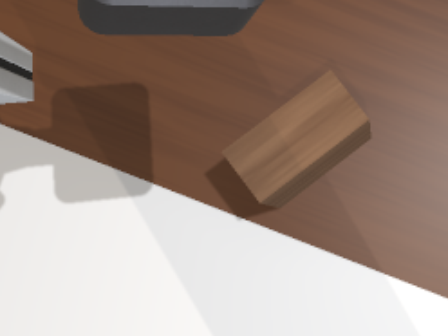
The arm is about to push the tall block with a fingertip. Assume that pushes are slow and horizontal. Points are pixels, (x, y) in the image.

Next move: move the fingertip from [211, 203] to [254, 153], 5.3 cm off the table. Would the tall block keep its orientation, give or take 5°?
No.
